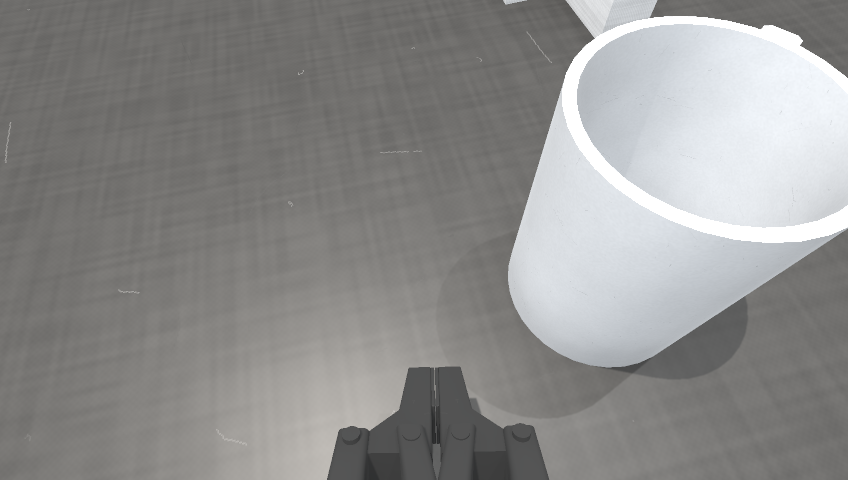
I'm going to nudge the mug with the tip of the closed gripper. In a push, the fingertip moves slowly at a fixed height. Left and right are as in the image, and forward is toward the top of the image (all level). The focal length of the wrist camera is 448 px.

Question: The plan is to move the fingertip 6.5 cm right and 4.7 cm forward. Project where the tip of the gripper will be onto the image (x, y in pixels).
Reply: [611, 250]

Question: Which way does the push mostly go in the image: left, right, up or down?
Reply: right

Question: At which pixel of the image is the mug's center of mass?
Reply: [640, 218]

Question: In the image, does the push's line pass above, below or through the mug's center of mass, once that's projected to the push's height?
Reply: Through it

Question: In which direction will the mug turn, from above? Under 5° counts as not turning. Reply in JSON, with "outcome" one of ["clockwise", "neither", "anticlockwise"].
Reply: {"outcome": "neither"}

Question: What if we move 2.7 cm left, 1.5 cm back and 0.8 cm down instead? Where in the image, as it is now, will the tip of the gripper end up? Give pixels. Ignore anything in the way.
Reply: [349, 442]
